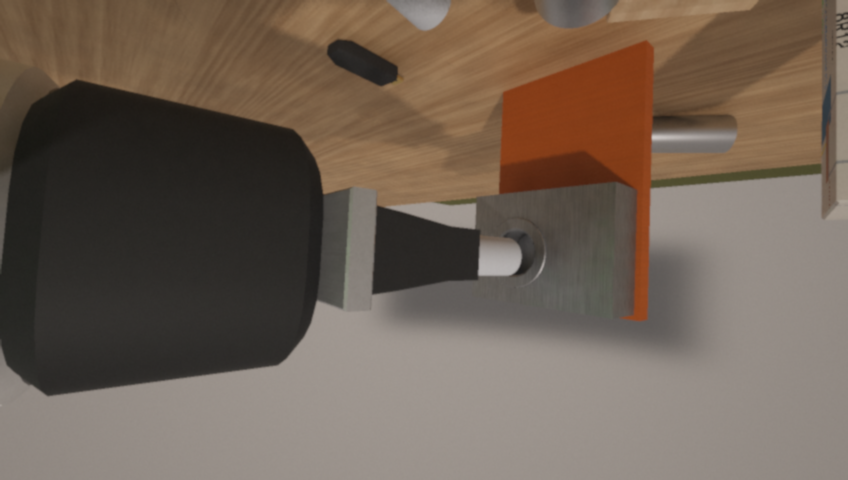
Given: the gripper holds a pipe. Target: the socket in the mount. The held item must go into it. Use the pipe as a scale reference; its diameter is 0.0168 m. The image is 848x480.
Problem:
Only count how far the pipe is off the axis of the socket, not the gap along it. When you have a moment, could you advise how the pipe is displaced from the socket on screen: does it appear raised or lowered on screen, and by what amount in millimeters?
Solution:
Lowered, 2 mm

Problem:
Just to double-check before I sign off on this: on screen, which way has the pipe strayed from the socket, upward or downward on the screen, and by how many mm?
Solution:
Downward, 2 mm

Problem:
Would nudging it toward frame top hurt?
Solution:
No

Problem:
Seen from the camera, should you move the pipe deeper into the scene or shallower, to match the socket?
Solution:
Deeper

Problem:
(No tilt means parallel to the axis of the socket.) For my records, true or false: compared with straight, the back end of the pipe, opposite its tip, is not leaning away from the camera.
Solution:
False

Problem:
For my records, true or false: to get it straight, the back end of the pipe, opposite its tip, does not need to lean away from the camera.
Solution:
True
